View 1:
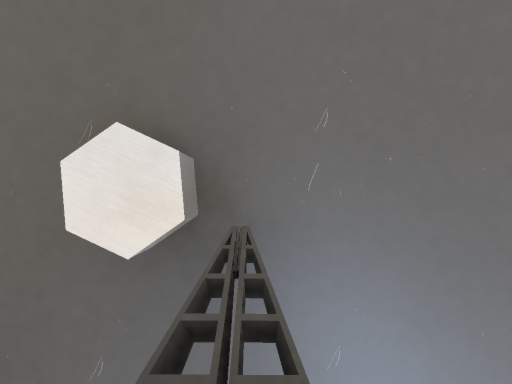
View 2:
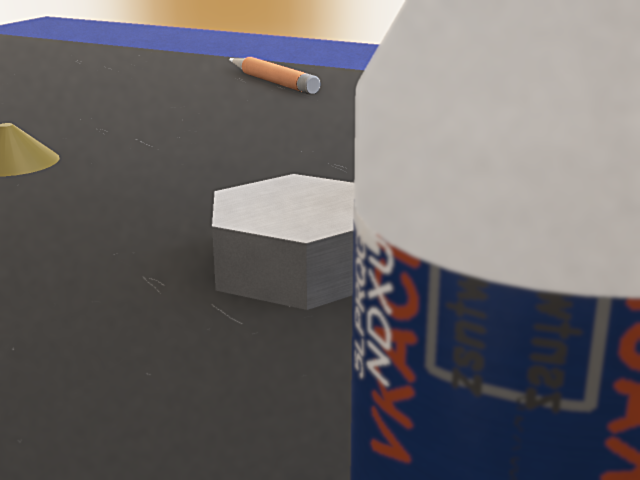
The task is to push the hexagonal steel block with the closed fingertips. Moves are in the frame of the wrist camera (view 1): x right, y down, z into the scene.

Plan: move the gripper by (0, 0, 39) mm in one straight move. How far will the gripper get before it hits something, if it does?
About 13 mm

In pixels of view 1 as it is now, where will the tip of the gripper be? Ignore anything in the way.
(244, 221)

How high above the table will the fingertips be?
-24 mm

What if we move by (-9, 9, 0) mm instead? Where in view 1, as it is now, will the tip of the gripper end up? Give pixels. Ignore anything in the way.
(226, 246)

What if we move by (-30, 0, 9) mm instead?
(195, 228)

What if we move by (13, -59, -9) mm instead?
(263, 128)

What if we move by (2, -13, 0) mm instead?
(244, 209)

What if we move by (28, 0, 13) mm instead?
(284, 226)

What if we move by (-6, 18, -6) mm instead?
(228, 262)
